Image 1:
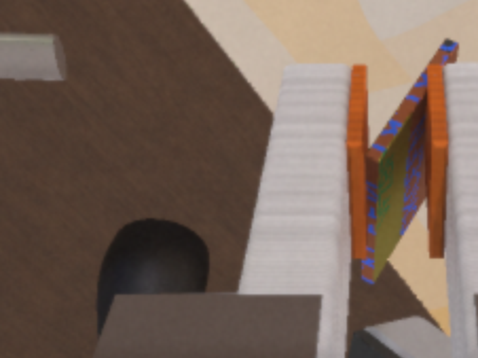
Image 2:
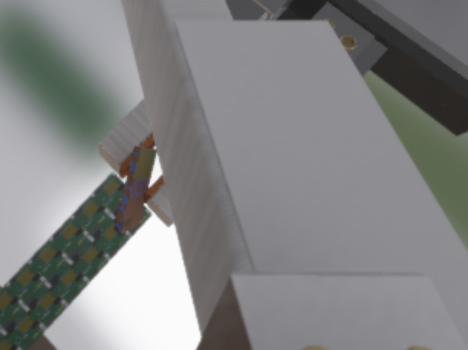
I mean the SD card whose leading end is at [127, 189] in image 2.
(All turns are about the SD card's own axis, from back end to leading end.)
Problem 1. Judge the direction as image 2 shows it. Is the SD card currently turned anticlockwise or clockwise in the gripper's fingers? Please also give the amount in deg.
Anticlockwise, 28°
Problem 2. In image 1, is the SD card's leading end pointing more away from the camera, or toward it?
Away
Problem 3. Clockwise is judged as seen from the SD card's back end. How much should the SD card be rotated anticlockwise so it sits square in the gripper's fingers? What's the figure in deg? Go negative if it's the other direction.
28
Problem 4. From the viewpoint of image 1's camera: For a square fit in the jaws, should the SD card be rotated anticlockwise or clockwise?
Anticlockwise
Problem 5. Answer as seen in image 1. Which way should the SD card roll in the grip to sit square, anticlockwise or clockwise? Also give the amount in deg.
Anticlockwise, 28°
